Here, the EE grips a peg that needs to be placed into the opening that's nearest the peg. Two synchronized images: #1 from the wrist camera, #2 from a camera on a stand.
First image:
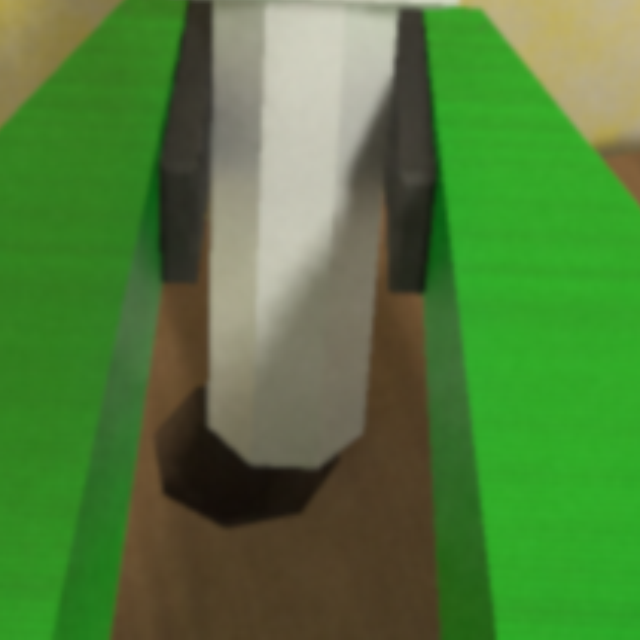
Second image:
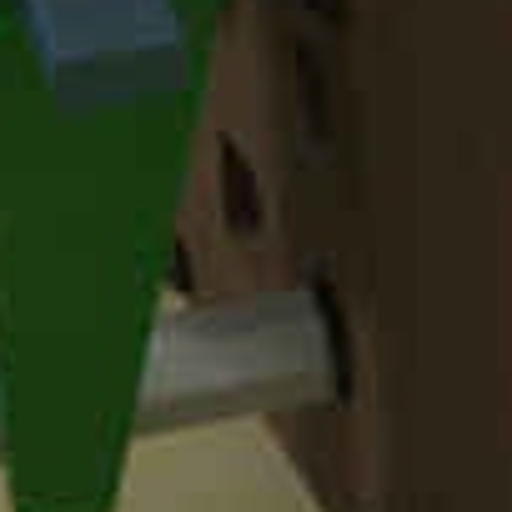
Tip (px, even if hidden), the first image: (286, 410)
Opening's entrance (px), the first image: (245, 447)
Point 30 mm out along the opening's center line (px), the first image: (233, 121)
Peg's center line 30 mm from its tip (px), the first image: (302, 84)
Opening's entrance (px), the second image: (332, 337)
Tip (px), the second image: (318, 342)
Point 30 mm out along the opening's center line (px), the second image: (36, 404)
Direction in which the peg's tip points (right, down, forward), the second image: [0.94, -0.18, 0.28]
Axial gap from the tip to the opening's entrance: 0 mm
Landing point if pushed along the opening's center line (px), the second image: (322, 341)
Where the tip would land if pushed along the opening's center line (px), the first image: (286, 414)
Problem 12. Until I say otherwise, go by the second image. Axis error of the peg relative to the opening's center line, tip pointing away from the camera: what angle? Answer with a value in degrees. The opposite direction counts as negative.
-2
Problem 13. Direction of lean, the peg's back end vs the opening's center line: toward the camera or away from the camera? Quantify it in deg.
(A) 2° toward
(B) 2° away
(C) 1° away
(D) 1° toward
B
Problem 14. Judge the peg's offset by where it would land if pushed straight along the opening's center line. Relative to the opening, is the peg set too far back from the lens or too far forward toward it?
Too far back from the lens, 4 mm.
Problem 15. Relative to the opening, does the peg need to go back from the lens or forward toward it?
Forward toward the lens, 4 mm.
